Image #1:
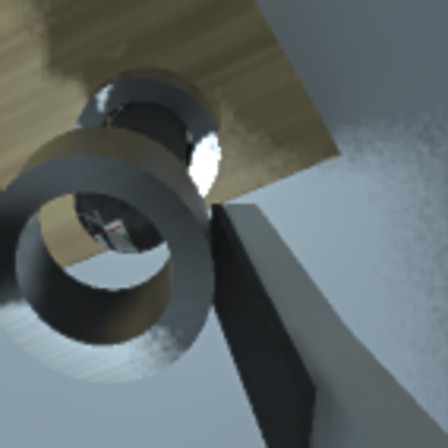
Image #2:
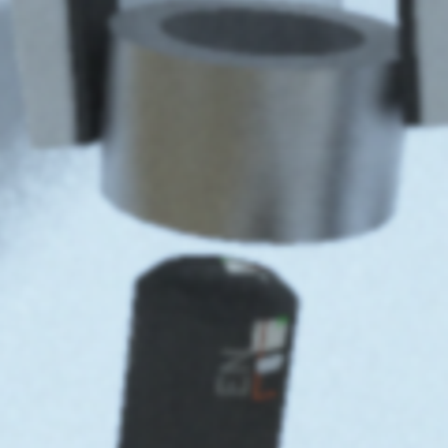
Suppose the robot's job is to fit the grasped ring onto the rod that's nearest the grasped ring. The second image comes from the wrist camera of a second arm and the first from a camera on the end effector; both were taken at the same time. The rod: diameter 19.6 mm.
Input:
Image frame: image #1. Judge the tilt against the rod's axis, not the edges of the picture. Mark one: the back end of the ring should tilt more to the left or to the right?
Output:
left
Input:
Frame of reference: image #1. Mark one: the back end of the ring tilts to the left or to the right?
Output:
right
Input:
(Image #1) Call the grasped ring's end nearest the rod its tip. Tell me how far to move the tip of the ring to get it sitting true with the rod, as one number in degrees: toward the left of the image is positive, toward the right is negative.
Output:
-2°
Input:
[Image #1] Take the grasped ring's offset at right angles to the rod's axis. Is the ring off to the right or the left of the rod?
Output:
It's off to the left.
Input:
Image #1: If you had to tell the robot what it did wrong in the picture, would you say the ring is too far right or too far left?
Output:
I'd say it's too far left.
